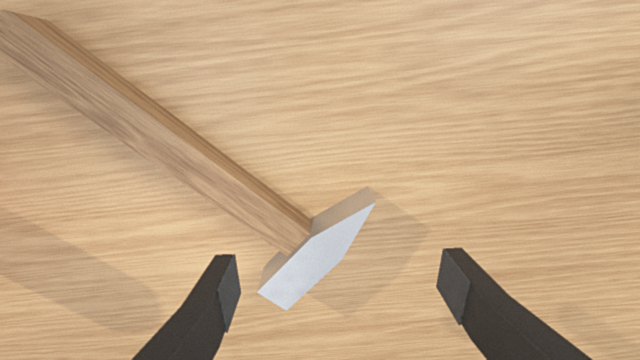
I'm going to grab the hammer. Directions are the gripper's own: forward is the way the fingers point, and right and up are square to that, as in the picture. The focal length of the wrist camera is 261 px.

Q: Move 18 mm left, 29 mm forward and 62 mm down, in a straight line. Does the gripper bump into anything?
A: No.

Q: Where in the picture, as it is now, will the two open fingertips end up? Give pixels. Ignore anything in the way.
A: (234, 320) and (378, 315)

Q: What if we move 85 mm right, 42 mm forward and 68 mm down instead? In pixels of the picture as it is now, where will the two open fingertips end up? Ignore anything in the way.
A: (385, 306) and (516, 302)

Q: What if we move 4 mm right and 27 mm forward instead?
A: (259, 240) and (425, 235)
